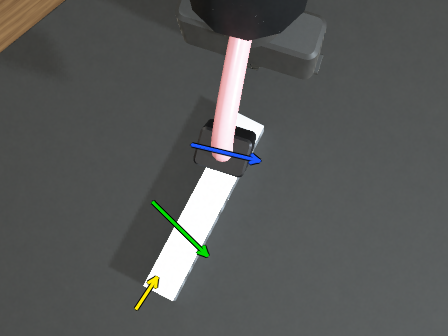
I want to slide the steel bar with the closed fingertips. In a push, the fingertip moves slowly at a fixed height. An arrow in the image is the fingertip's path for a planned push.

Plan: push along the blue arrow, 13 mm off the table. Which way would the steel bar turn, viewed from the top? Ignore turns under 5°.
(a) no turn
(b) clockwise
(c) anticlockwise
b
